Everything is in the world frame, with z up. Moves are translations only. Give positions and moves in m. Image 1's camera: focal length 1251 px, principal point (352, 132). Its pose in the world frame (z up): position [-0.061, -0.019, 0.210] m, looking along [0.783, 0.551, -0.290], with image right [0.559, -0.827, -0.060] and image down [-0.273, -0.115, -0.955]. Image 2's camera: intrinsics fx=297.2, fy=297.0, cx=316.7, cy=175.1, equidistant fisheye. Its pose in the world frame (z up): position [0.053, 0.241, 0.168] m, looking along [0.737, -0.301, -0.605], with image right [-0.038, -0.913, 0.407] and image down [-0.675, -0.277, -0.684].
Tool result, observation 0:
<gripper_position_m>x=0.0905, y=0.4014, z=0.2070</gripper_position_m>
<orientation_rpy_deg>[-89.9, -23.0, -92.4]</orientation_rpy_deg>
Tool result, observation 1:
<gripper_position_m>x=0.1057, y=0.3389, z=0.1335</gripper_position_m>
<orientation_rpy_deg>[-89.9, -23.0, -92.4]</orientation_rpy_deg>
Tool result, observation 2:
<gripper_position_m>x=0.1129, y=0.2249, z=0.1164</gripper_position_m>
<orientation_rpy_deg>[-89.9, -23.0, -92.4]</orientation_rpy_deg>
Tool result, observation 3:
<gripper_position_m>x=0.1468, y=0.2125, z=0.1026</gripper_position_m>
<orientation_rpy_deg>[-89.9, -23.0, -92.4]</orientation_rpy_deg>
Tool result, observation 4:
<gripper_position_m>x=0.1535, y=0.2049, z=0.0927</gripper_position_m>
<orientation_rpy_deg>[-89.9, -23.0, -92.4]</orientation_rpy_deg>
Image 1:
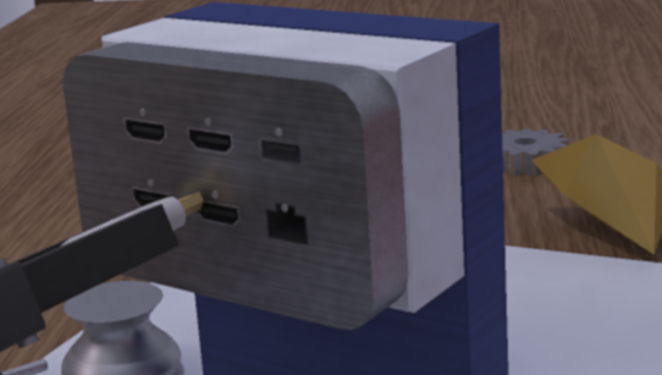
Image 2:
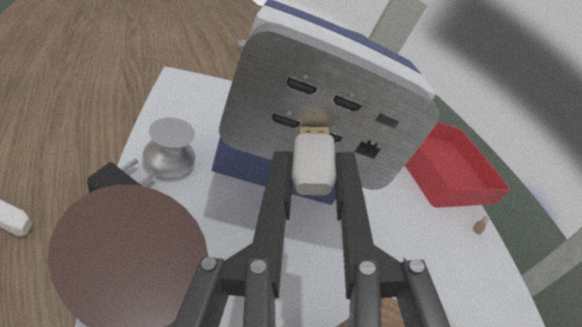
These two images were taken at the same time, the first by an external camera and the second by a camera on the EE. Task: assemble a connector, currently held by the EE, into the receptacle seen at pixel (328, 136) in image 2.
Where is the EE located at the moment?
x=0.1535, y=0.2049, z=0.0927

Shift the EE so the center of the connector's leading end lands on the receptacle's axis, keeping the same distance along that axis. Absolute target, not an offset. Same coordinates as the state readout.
x=0.1535, y=0.1962, z=0.0909

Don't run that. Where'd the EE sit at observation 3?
x=0.1468, y=0.2125, z=0.1026
